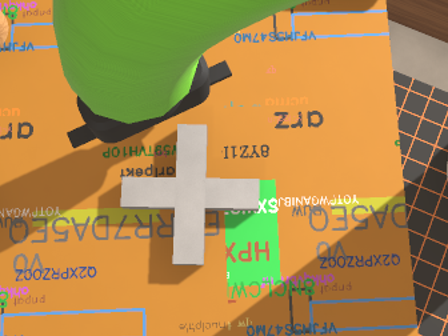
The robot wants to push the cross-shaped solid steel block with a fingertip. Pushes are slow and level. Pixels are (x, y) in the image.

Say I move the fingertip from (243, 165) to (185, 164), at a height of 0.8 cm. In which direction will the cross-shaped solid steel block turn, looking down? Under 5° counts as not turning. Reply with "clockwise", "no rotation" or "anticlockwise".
anticlockwise
